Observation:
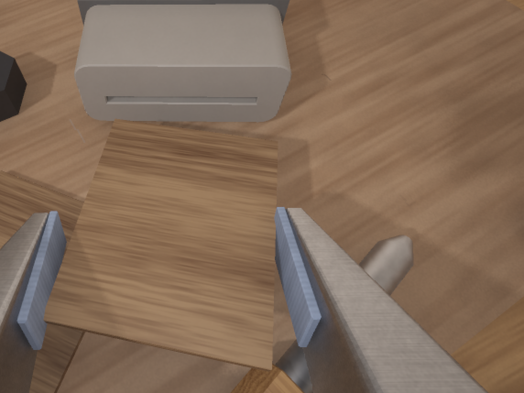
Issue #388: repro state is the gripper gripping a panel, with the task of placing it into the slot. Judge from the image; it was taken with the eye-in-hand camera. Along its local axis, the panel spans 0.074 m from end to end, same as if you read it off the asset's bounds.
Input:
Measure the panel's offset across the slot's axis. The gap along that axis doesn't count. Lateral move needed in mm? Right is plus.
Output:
-4.9 mm

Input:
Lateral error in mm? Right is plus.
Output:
4.9 mm

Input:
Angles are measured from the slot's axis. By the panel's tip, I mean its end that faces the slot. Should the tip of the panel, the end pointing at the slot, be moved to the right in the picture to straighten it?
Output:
No

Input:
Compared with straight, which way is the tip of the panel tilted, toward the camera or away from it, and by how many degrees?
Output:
Away from the camera, 6°

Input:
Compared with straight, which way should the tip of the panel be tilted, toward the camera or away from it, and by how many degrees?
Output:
Toward the camera, 6°

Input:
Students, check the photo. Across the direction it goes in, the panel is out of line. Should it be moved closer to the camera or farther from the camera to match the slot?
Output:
Farther

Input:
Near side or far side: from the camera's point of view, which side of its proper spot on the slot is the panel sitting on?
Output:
Near side

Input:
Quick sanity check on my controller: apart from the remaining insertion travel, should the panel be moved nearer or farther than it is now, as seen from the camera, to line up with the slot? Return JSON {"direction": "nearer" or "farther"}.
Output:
{"direction": "farther"}
